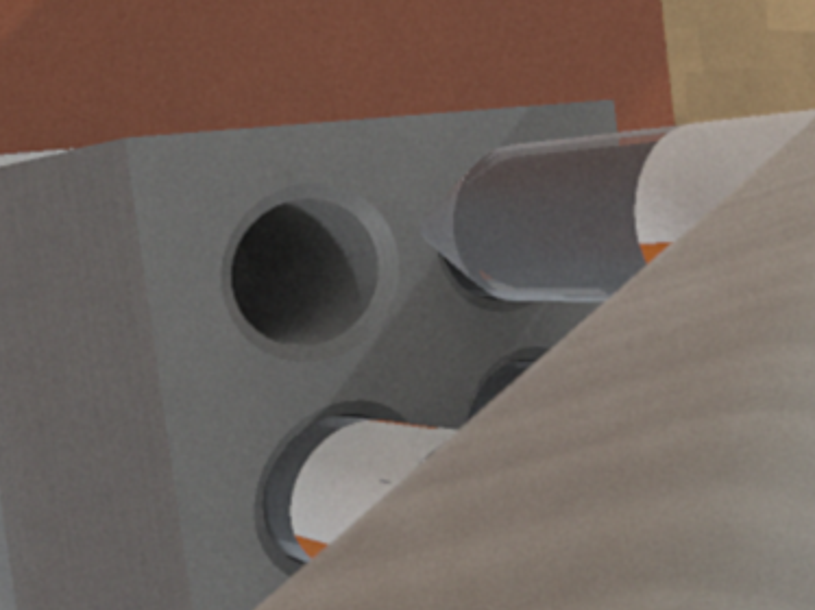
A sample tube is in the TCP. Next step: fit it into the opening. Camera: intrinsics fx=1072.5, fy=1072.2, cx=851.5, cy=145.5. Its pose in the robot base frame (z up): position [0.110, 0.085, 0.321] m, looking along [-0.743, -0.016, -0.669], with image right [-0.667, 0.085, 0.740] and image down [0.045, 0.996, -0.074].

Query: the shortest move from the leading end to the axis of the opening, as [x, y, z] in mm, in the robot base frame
[8.4, 4.7, 0.8]
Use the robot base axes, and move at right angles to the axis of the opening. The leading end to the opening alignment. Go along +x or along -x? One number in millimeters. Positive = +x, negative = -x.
8.4
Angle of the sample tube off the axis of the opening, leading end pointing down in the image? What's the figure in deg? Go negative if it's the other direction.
-1
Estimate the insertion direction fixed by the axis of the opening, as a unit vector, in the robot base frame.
[0.09, 0.01, -1.00]
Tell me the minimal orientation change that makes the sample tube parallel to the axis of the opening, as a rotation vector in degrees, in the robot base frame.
[1, 2, 0]
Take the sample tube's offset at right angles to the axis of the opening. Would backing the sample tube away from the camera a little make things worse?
Yes
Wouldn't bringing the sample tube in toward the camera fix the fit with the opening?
Yes
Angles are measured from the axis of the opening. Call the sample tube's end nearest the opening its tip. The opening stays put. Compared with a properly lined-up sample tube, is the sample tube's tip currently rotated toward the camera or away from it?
The tip is rotated 2° toward the camera.
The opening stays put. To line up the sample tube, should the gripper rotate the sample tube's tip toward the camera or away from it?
Rotate the tip 2° away from the camera.
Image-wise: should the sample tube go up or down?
Down
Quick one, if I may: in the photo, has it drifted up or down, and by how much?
Up, 5.2 mm
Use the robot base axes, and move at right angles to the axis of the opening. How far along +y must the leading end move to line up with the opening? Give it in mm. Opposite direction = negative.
4.7
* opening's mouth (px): [315, 271]
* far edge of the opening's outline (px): [385, 267]
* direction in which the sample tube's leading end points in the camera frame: [-0.82, 0.07, 0.57]
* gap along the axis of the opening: 16.2 mm
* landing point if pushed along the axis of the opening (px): [372, 230]
